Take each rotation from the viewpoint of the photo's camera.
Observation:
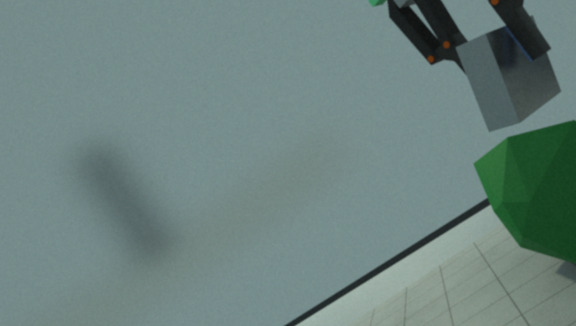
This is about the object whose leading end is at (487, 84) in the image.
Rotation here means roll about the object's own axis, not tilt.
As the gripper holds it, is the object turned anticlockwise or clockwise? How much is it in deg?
Clockwise, 16 degrees
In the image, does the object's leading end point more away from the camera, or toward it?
Toward
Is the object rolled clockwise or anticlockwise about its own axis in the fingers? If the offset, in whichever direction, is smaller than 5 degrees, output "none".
Clockwise
